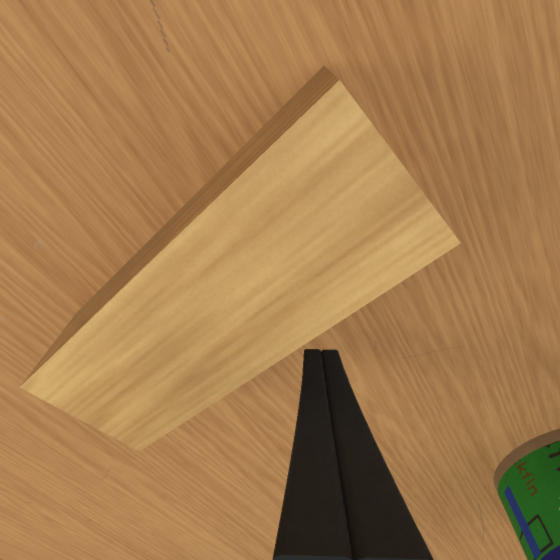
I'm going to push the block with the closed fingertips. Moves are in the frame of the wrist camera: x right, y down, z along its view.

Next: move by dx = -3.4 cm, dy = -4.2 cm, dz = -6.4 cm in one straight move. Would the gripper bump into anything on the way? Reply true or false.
true

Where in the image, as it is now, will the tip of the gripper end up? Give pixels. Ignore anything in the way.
(168, 203)

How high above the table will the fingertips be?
4.3 cm

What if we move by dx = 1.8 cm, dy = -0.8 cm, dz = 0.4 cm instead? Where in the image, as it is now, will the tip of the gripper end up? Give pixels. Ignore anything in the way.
(368, 336)

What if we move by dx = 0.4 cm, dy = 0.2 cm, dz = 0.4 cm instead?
(329, 363)
